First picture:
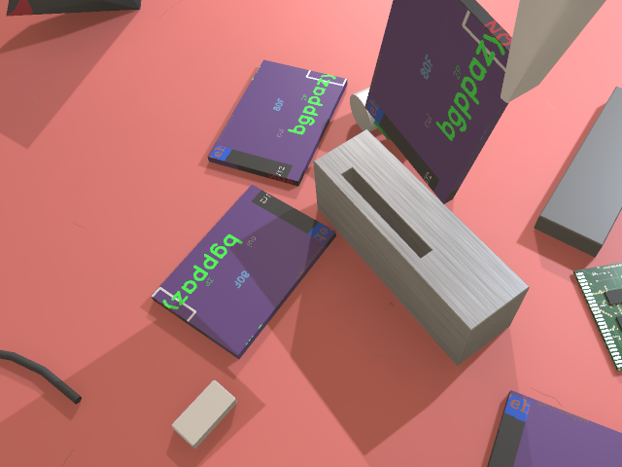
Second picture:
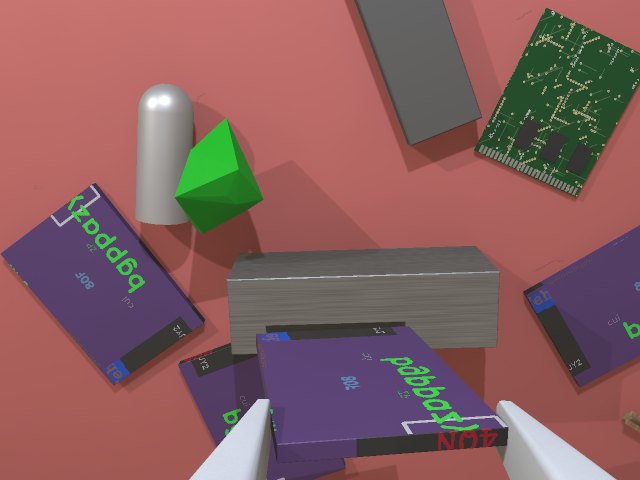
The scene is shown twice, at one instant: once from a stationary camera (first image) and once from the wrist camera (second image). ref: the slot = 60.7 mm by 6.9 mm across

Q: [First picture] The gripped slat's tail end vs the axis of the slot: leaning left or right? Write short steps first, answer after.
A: Leading end at (407, 152)
50 mm back along its center line: (437, 76)
If it were straight, that would be at (416, 67)
The difference has a component of 21.9 px right
At about 2.71 px/mm, that's 21.9 / 2.71 = 8.1 mm
Its tail end leans asin(8.1 / 50) = 9° that way, so its leading end points left
So: right
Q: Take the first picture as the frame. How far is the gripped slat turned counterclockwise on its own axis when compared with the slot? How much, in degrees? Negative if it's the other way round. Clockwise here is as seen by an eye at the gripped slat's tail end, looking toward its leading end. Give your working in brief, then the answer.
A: Across its leading end, its midline runs from (369, 105) to (448, 202)
Matched to the slot, that would run from (367, 106) to (450, 201)
So it's rolled about 2° clockwise
So: -2
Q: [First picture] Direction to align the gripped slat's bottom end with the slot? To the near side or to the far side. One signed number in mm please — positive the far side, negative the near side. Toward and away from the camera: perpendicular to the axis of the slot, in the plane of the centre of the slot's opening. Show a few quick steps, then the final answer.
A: The first picture: leading end at (407, 152), slot at (384, 210)
The second picture: leading end at (333, 336), slot at (335, 331)
Let g be the gap along the axis, d the offset away from the first picture's camera, and s the offset to the right in the first picture
s ≈ 7.8 mm
In the first picture it looks 26.4 mm out along the axis: 0.56 g + 0.83 d - 0.02 s = 26.4
In the second picture it looks 1.6 mm out along the axis: 0.38 g - 0.66 d - 0.65 s = 1.6
Solving: g = 33.7 mm, d = 9.3 mm
So: -9.3
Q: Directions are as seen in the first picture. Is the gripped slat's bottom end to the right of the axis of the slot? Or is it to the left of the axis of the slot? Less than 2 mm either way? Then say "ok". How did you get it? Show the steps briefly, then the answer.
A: Leading end at (407, 152), slot at (384, 210)
Gap along the axis ≈ 33.7 mm
Pushed straight in, it lands at (402, 196)
Its miss has a component of 16.3 px right
Scale that way ≈ 2.08 px/mm
Offset = 16.3 / 2.08 = 7.8 mm
So: right
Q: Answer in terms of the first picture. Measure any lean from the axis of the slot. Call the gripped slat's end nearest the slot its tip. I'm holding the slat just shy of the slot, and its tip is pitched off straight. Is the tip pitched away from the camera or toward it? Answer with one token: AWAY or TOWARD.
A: AWAY
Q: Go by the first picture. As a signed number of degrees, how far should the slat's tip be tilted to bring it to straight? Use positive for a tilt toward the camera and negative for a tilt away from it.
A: +4°
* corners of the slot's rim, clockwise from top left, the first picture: (341, 174), (352, 167), (432, 249), (420, 257)
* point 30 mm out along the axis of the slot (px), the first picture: (387, 172)
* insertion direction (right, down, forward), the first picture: [0.06, 0.53, 0.85]
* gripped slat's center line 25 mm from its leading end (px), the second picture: (346, 358)
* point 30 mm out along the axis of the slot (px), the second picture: (337, 361)
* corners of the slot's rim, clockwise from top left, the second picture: (265, 326), (405, 322), (405, 336), (266, 340)
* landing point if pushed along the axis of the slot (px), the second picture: (332, 305)
